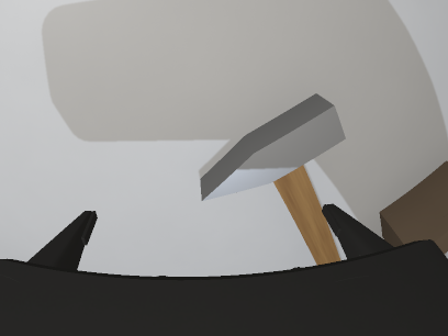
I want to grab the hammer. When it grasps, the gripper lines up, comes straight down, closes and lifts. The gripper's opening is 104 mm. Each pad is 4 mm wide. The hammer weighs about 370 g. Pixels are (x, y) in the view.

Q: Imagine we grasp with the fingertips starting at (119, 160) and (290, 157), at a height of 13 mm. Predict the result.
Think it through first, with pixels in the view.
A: Way in: a finger hits the hammer at (296, 168).
Answer: A finger hits the hammer on the way in.
